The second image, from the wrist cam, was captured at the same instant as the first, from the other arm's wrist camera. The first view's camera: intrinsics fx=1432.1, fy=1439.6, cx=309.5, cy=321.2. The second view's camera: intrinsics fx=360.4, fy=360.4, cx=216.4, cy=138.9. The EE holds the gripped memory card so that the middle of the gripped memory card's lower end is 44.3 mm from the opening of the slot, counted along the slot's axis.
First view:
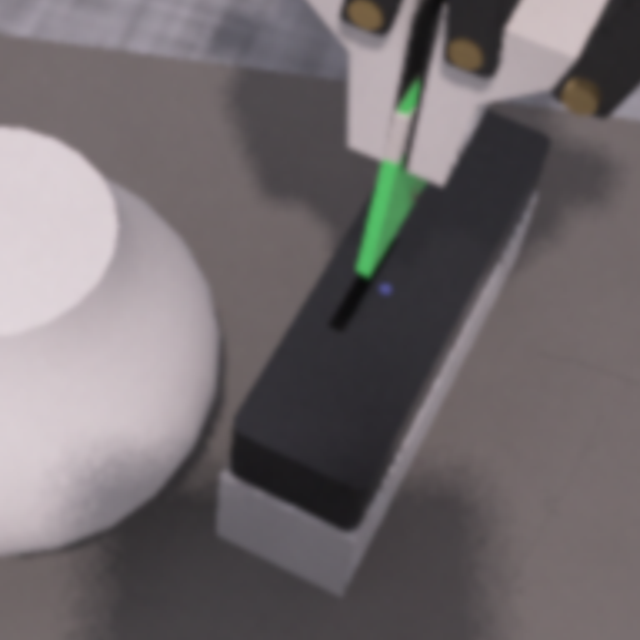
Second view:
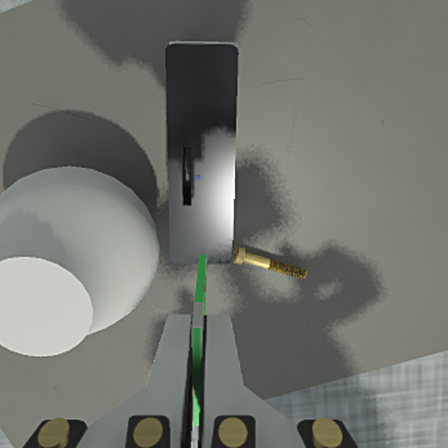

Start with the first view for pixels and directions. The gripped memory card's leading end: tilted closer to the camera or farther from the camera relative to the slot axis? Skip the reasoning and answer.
closer

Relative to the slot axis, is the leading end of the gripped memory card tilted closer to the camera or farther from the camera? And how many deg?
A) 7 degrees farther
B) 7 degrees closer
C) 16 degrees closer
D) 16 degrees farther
B

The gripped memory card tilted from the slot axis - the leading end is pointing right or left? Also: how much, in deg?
2 degrees left

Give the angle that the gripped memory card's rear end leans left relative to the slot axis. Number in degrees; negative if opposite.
-2

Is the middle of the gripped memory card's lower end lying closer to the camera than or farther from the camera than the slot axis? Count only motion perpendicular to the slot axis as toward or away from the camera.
closer

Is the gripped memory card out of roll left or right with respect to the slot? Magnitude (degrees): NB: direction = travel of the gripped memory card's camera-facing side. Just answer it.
1 degree right

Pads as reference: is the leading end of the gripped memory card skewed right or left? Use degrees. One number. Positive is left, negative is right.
0

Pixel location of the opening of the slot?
(363, 279)

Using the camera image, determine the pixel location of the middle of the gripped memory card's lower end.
(392, 225)

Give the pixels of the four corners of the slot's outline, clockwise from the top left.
(383, 230), (397, 237), (342, 331), (327, 324)

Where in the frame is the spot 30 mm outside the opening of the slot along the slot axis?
(383, 178)

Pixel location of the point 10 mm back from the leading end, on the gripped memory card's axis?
(404, 178)

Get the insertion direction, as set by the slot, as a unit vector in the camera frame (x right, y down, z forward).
[-0.09, 0.55, 0.83]

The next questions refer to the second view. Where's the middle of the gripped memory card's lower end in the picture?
(203, 292)

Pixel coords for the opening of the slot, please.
(186, 177)

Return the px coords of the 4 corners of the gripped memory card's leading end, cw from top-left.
(199, 254), (206, 254), (206, 328), (199, 328)

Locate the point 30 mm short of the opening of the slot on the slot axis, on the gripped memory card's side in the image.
(179, 211)

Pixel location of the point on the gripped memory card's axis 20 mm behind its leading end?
(199, 338)

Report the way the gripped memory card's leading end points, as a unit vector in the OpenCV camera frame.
[0.00, -0.16, 0.99]

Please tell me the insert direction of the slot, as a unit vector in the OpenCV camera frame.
[0.00, -0.28, 0.96]

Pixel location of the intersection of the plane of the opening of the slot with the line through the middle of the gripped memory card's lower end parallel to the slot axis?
(206, 220)

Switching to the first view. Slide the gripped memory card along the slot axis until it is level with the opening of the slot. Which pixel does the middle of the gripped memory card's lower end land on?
(360, 374)

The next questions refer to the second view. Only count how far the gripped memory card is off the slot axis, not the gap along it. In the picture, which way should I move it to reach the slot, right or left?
left
